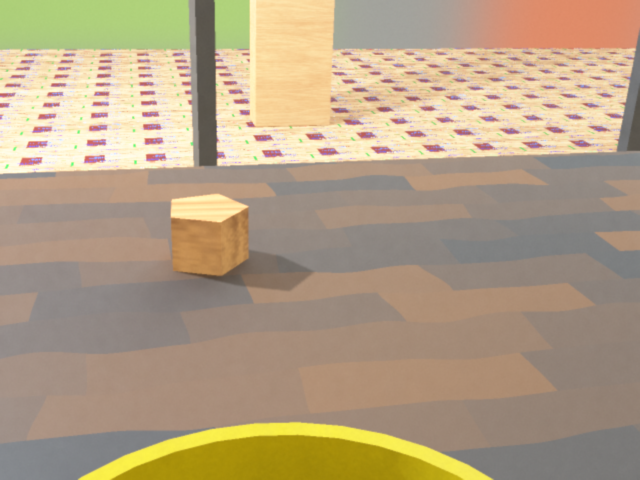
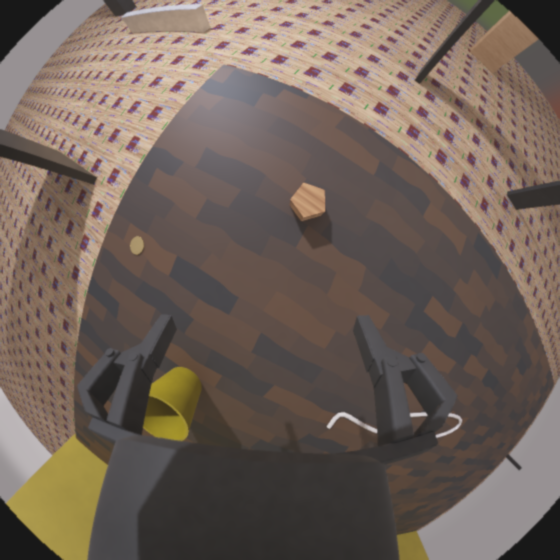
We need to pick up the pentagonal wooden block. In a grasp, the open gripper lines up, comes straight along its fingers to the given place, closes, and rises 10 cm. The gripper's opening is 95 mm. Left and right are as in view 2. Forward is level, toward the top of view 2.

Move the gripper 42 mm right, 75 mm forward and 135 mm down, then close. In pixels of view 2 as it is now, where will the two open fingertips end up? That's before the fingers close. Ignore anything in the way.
[267, 217] and [352, 219]

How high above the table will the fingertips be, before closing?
16 mm

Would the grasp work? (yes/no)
no
